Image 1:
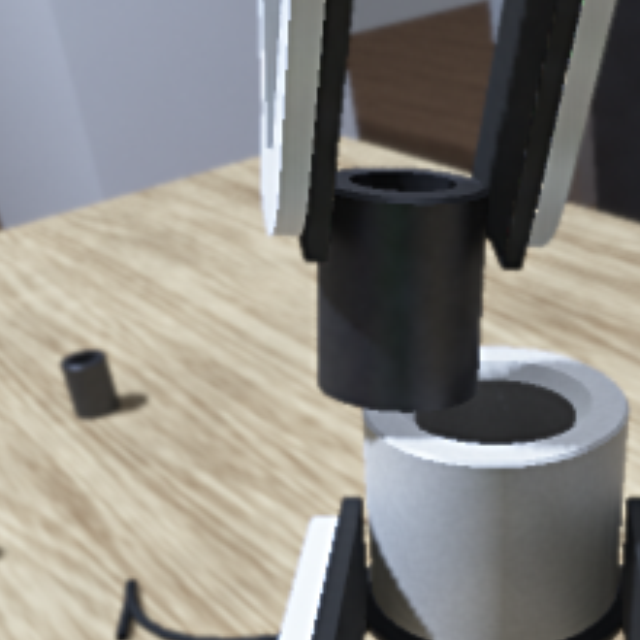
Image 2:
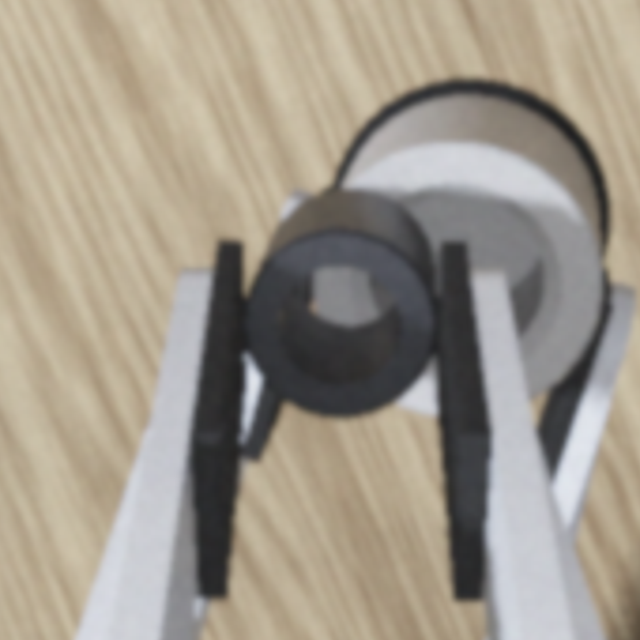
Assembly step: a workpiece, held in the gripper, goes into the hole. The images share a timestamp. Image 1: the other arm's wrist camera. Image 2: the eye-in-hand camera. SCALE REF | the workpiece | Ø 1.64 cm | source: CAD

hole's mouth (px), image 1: (495, 399)
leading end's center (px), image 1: (397, 384)
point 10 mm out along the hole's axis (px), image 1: (495, 308)
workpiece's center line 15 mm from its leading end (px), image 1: (401, 236)
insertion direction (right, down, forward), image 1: [0.00, 0.84, 0.54]
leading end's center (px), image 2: (349, 272)
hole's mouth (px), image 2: (455, 284)
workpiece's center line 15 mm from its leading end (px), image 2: (342, 311)
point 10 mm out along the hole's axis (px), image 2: (448, 319)
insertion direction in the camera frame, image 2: [0.15, -0.29, 0.94]
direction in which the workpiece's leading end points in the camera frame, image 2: [0.07, -0.21, 0.97]
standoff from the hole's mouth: 2 mm
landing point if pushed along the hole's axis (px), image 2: (352, 266)
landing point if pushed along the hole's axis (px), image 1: (398, 404)
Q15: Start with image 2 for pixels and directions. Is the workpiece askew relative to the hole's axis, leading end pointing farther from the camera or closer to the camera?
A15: farther
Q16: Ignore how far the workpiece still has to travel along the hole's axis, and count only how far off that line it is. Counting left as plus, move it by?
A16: -10 mm
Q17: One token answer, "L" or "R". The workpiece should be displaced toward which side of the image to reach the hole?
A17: R
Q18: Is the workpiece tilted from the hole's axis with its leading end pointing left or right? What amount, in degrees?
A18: 3 degrees left
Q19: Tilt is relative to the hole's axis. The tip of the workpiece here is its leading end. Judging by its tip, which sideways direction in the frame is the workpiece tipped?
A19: Left
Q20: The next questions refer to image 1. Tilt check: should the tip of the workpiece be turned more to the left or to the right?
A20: right
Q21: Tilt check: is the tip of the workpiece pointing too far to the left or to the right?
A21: left
